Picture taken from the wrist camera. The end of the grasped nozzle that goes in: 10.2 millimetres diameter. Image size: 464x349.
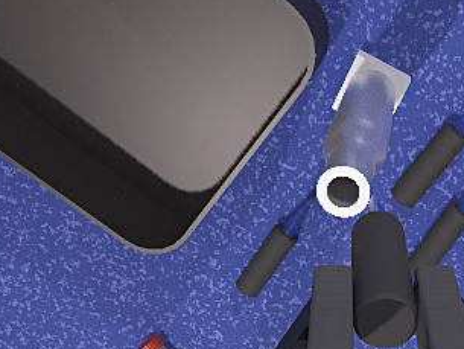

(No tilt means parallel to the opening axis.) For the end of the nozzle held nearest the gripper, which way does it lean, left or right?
right

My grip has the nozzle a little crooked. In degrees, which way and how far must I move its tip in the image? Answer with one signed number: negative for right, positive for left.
-6°

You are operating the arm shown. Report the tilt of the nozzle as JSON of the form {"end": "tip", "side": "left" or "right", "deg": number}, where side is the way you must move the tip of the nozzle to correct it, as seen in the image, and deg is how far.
{"end": "tip", "side": "right", "deg": 6}

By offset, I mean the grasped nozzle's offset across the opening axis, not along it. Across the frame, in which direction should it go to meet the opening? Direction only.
left
